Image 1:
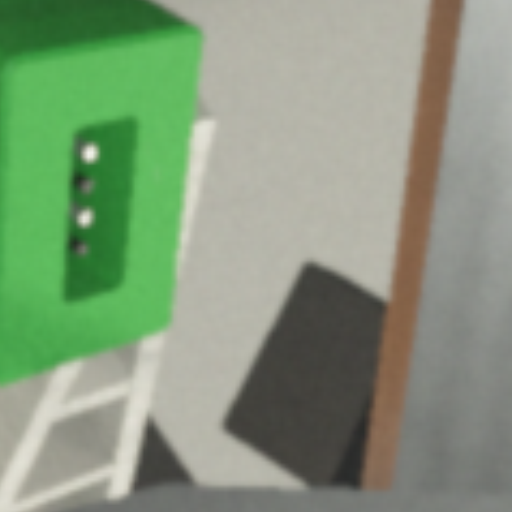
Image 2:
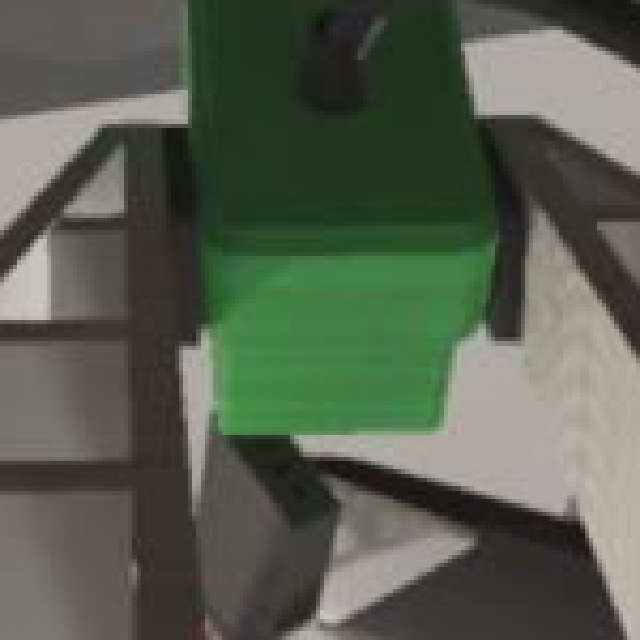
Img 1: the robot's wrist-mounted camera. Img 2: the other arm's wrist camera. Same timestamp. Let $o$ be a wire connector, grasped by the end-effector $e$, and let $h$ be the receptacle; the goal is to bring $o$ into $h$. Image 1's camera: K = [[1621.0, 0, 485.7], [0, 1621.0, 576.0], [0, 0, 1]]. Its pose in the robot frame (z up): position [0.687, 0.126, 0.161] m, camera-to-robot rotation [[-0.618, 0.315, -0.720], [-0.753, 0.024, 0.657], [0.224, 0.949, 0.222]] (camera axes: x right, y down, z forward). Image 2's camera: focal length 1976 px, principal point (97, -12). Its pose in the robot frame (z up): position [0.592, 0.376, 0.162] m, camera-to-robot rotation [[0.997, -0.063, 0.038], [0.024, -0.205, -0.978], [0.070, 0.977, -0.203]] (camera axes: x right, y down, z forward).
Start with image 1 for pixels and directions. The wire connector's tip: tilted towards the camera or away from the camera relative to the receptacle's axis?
Towards
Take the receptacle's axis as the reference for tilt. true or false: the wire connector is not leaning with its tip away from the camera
true
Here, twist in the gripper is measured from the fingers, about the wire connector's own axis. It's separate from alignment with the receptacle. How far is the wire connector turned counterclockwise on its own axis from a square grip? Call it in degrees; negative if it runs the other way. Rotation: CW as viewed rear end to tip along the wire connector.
-30
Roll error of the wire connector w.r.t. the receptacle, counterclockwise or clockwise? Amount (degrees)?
30° clockwise
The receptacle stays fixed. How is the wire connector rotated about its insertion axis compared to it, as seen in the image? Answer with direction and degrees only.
clockwise 30 degrees
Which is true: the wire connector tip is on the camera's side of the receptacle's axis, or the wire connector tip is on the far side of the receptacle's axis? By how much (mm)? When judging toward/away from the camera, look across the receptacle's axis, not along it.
4.2 mm to the far side
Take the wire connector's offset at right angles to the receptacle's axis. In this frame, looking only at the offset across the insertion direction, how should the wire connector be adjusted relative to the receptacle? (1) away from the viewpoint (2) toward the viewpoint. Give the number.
2
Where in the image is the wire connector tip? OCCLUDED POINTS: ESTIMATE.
(278, 349)
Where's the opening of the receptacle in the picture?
(99, 212)
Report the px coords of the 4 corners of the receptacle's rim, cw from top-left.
(73, 128), (140, 113), (124, 287), (61, 306)
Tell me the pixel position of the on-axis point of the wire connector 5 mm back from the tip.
(333, 383)
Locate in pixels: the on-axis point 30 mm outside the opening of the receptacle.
(409, 423)
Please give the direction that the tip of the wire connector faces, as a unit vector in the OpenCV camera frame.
[-0.78, -0.51, 0.36]
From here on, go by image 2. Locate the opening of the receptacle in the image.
(315, 304)
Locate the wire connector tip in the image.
(275, 457)
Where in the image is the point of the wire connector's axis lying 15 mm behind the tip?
(257, 556)
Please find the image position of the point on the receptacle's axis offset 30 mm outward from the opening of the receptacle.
(297, 516)
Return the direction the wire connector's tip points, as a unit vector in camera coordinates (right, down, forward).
[0.05, -0.74, -0.67]
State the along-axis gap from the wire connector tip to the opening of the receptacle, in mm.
15.9
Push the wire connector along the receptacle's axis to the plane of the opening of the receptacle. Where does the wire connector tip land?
(283, 338)
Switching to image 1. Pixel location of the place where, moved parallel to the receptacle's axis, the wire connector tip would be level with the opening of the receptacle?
(126, 244)
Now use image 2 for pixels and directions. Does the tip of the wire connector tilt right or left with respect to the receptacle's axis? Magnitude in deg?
4° right
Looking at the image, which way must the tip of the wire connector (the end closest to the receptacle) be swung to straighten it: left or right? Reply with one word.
left
